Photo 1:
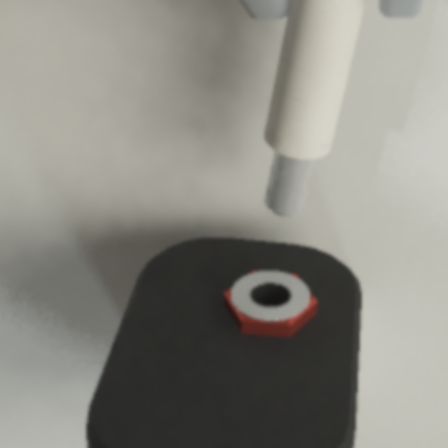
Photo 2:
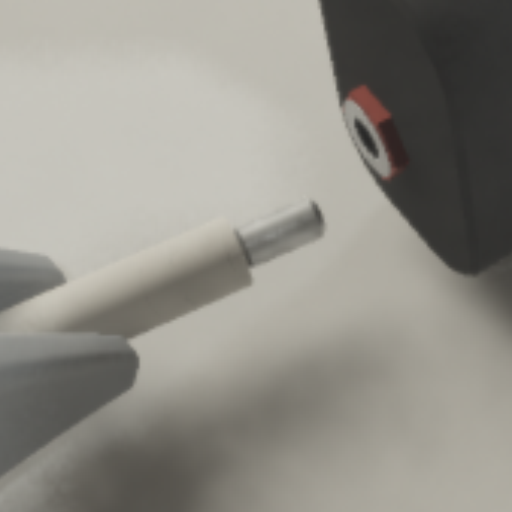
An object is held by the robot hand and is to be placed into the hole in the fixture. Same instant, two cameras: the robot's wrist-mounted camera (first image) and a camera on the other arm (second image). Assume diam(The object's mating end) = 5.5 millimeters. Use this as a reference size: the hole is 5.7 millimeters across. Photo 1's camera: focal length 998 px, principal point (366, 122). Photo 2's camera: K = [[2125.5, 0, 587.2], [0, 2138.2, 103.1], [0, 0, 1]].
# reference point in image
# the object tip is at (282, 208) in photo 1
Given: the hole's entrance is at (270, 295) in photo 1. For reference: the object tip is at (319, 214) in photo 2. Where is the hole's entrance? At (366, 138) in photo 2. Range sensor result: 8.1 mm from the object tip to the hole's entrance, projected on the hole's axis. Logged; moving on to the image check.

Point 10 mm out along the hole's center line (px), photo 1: (274, 233)
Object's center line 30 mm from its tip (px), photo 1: (325, 11)
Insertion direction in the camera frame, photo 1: [-0.09, 0.88, 0.46]
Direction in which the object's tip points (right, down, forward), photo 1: [-0.22, 0.86, 0.45]
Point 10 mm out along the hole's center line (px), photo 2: (296, 177)
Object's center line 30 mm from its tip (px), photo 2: (91, 314)
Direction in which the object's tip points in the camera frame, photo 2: [0.88, -0.38, 0.28]
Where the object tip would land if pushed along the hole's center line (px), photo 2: (374, 183)
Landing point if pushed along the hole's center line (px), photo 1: (279, 256)
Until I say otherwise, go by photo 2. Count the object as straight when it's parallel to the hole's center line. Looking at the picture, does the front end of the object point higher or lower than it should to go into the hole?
lower
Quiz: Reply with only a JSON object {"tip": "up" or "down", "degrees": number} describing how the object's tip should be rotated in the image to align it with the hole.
{"tip": "up", "degrees": 6.0}
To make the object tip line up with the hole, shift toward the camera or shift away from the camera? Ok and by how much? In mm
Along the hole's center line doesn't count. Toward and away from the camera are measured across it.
Toward, 7.3 mm
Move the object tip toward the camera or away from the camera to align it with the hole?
Toward
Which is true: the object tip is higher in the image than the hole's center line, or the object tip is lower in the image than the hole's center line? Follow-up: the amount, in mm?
Lower, 5.3 mm
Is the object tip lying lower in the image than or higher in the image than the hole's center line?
Lower
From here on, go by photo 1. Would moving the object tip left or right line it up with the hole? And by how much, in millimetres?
Left, 0.9 mm
